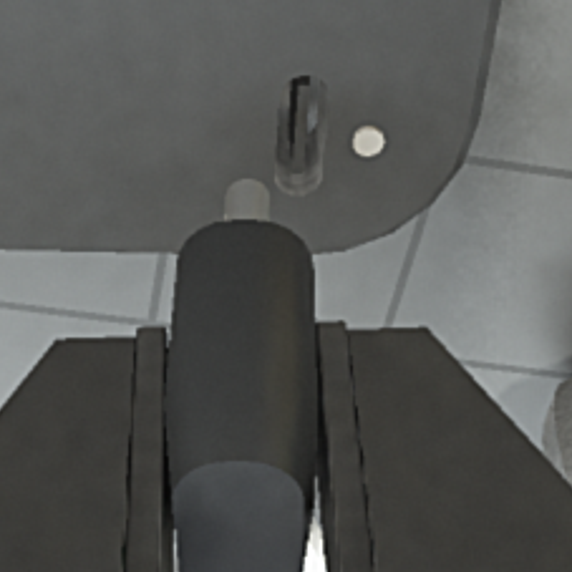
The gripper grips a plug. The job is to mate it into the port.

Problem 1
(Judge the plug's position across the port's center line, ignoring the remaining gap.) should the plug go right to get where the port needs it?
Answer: yes

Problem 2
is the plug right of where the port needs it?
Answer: no

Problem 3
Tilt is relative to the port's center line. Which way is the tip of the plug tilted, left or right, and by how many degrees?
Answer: Right, 2 degrees

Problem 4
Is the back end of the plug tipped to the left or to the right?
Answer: left

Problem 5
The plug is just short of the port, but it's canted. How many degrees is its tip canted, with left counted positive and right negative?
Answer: -2°

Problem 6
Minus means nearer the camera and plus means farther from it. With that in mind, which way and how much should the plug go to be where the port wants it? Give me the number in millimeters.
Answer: +1 mm

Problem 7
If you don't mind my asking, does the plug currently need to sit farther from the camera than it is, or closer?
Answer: farther

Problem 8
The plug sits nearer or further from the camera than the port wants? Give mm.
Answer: Nearer, 1 mm.

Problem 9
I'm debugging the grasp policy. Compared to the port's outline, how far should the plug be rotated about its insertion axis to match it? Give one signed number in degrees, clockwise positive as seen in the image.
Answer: 4°

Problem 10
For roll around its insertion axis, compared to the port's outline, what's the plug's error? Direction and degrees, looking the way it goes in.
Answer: Counterclockwise 4°

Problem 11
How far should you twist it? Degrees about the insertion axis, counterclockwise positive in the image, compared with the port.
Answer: -4
